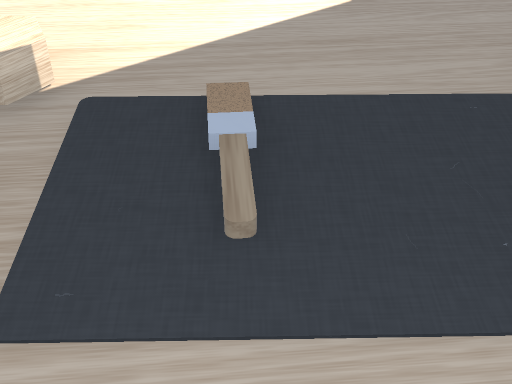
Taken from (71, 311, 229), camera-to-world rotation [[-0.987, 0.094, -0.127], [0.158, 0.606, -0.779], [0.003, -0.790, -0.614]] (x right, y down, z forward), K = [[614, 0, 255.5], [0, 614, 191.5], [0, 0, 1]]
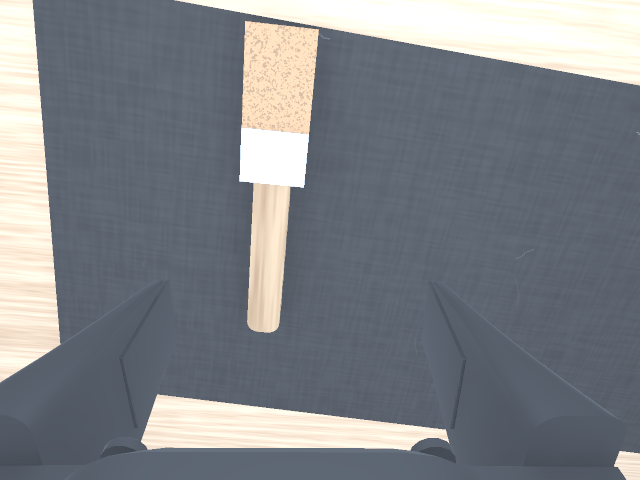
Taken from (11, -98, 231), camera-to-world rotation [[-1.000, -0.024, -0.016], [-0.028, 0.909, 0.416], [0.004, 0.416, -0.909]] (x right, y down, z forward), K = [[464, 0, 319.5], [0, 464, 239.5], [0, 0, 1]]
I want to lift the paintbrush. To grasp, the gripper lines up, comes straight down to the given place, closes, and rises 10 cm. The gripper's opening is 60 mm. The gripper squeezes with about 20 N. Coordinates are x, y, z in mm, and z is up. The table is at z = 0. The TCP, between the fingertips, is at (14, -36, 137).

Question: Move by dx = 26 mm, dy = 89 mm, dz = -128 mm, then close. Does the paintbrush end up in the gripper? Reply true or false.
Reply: true
